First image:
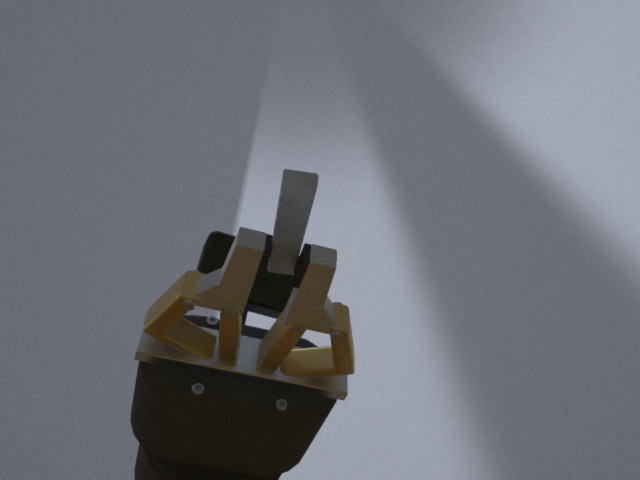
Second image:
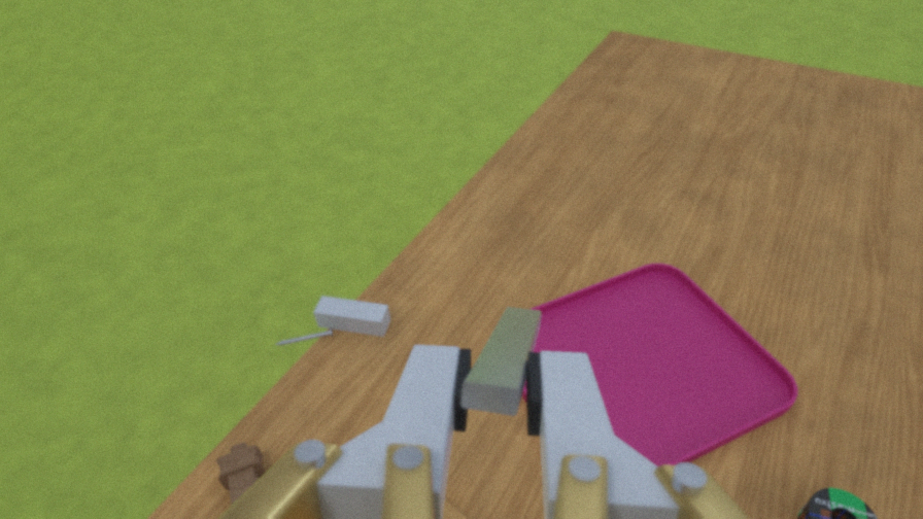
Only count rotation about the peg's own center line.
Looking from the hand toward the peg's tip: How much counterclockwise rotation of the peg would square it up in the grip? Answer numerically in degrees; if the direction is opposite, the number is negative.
3

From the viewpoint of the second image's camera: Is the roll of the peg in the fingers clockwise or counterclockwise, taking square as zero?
clockwise

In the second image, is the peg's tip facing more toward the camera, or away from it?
away
